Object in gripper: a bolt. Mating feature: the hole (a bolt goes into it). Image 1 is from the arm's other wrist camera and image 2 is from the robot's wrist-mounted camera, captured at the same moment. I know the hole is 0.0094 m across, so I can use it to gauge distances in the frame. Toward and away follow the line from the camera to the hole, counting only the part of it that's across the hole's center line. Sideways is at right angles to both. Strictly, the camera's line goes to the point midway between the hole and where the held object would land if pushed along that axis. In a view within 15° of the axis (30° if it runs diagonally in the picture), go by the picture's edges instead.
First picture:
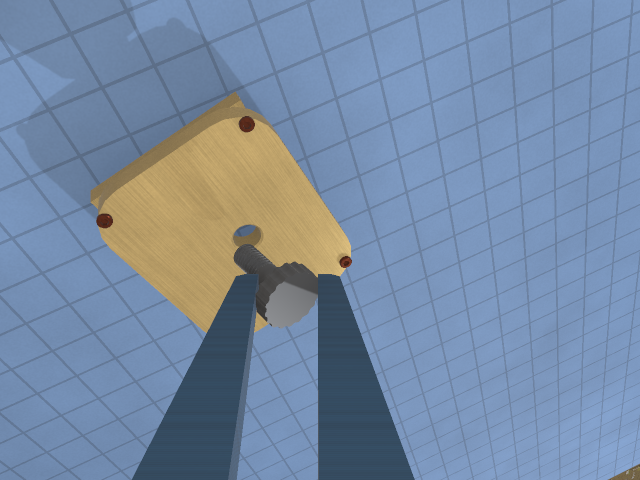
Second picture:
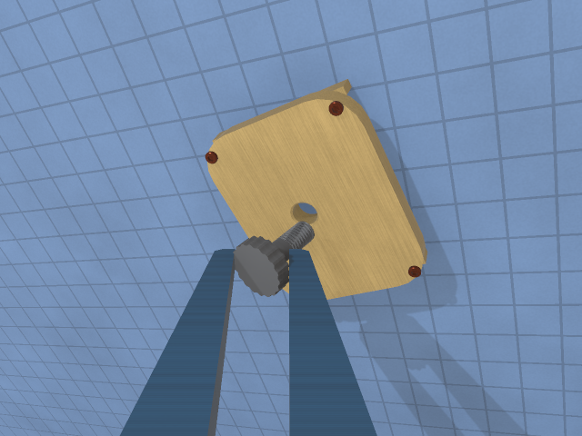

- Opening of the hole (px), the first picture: (247, 237)
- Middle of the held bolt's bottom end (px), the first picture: (243, 254)
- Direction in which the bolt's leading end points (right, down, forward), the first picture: [-0.61, -0.47, 0.64]
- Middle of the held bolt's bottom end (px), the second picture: (305, 230)
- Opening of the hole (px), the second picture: (304, 214)
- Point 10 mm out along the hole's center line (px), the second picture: (296, 230)
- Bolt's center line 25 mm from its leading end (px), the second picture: (259, 268)
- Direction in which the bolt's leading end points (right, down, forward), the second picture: [0.60, -0.45, 0.66]
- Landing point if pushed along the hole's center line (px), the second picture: (312, 217)
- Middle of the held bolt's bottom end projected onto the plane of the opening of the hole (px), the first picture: (238, 238)
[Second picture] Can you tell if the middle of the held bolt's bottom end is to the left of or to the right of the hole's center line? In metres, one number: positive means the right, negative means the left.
0.003
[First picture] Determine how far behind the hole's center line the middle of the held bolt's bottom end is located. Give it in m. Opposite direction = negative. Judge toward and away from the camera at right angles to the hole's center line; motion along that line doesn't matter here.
-0.001
